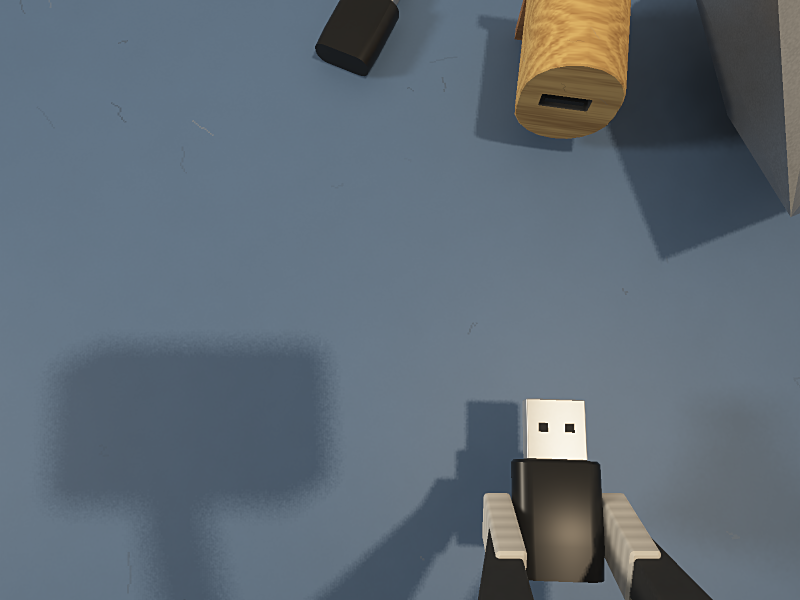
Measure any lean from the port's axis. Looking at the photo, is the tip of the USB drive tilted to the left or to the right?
To the left.
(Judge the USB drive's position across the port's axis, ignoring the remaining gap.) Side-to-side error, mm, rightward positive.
3 mm
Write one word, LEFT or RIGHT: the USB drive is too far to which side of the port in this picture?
RIGHT
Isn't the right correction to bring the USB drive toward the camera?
No
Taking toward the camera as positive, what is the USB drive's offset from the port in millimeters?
4 mm
